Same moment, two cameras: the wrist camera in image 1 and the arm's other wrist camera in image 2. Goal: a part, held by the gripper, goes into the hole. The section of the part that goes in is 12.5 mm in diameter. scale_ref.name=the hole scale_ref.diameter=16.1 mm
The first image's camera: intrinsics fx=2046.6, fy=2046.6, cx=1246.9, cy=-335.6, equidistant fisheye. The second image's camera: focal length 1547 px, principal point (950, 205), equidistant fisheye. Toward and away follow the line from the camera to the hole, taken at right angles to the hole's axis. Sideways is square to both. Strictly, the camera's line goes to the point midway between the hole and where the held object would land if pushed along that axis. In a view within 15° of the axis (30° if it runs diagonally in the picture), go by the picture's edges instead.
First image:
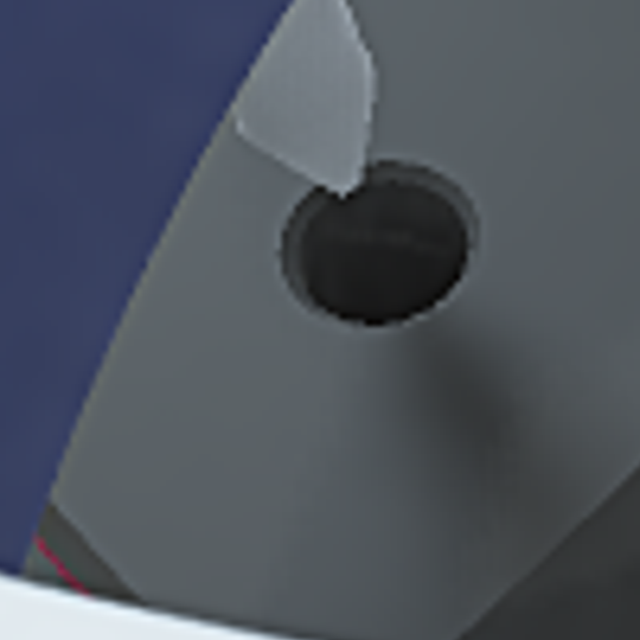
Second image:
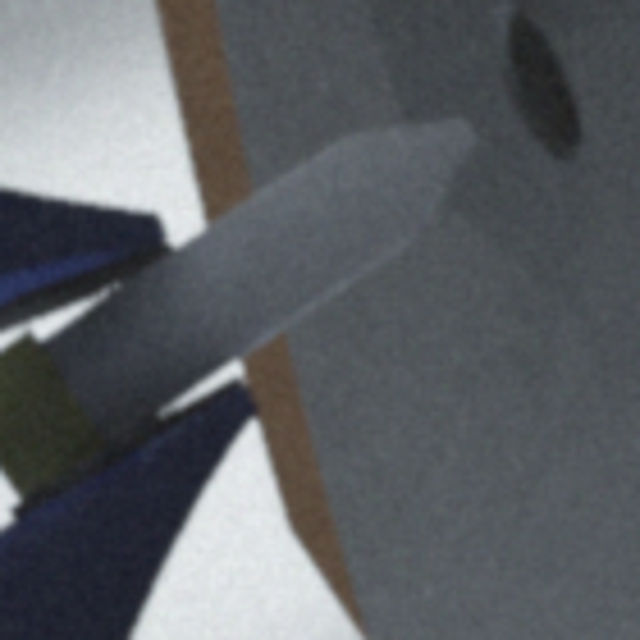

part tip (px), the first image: (344, 179)
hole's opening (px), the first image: (379, 242)
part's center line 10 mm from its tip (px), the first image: (308, 104)
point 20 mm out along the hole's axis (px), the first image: (333, 98)
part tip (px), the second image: (468, 131)
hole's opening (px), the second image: (534, 84)
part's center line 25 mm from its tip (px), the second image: (269, 261)
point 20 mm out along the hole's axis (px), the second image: (370, 165)
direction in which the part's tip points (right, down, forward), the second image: [0.68, -0.53, 0.51]
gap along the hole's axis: 9 mm
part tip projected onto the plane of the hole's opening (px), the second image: (540, 95)
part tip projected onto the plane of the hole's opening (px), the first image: (365, 241)
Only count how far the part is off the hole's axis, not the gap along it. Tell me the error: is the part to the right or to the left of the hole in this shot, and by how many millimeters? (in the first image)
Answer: To the left, 1 millimeter
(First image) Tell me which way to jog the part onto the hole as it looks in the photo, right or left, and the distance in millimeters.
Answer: Right, 1 millimeter
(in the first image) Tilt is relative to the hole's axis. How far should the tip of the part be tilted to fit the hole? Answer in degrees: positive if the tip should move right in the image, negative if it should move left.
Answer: -5°
